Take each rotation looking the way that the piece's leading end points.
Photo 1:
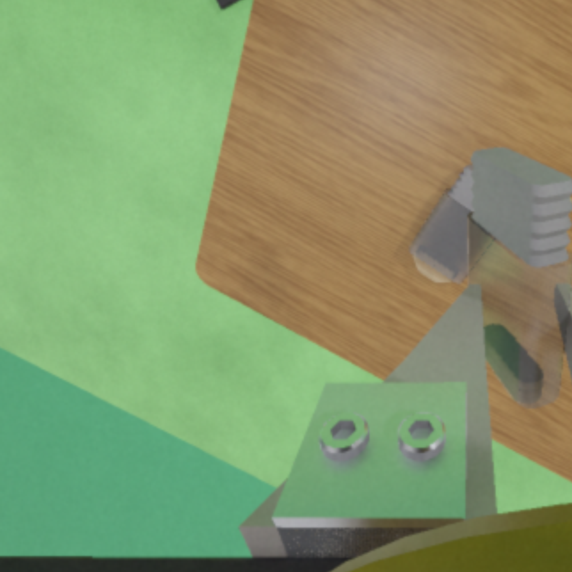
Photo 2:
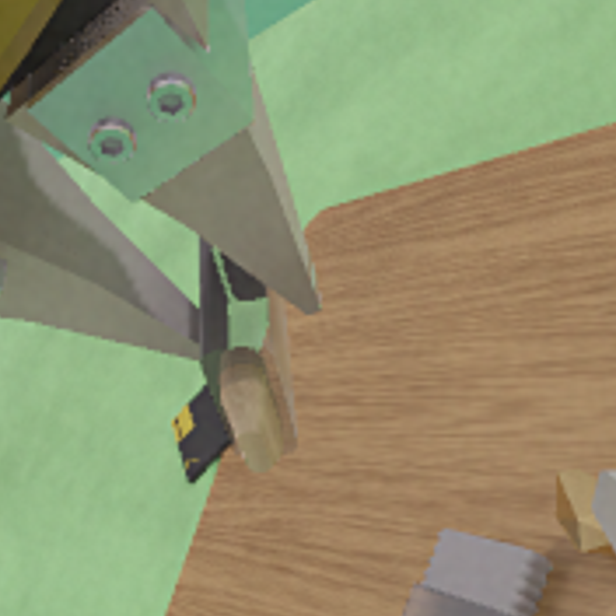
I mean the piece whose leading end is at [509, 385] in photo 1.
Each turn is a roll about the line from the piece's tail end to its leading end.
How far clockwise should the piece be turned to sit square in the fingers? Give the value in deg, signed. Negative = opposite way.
25
